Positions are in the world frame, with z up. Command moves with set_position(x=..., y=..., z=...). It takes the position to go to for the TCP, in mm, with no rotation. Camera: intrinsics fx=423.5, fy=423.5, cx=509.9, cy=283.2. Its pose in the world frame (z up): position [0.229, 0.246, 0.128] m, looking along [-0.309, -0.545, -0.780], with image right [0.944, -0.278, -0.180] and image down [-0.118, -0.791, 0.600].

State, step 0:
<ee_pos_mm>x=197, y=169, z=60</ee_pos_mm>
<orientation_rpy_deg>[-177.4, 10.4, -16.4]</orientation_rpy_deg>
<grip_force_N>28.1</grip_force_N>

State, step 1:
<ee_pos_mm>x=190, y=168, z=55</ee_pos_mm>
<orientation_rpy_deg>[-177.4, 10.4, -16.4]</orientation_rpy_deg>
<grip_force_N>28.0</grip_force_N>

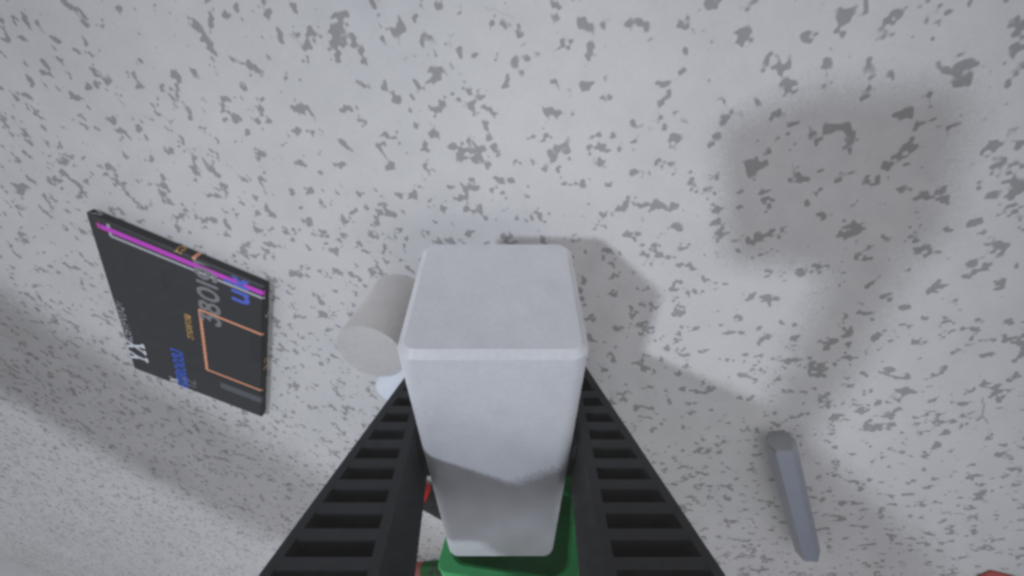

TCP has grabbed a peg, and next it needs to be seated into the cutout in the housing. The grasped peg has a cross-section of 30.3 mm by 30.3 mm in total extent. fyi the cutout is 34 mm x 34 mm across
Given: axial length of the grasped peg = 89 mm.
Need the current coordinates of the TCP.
x=190, y=168, z=55

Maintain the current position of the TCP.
set_position(x=190, y=168, z=55)

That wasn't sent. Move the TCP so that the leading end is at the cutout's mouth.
set_position(x=194, y=164, z=55)
